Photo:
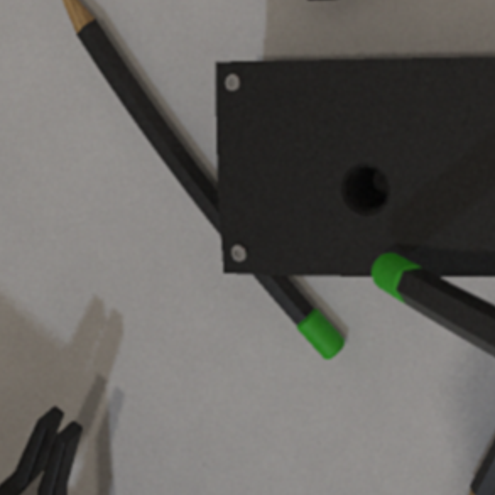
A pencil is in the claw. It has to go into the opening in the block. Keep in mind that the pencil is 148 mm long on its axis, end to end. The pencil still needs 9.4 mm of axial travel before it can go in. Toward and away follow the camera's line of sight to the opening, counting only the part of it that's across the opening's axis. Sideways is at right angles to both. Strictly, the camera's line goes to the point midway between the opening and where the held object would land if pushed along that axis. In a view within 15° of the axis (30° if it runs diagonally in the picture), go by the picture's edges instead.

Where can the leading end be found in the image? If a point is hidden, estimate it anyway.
(387, 270)

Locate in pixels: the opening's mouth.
(365, 189)

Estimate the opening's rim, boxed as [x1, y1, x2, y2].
[344, 167, 386, 212]

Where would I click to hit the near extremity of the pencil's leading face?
(398, 261)

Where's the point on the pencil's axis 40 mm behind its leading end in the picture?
(466, 315)

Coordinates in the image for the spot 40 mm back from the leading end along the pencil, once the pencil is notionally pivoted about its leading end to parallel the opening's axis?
(340, 303)

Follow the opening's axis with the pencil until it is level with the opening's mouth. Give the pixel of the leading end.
(396, 264)

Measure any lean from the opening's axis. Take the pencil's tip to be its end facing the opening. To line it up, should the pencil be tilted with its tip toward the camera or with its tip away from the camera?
Tilt it 33° with its tip toward the camera.

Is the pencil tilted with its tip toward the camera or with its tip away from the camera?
It's tilted 33° with its tip away from the camera.

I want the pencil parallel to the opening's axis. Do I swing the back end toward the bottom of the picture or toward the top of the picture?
up

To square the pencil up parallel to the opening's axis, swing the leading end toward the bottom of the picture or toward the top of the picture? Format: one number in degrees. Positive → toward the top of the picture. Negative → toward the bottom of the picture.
-20
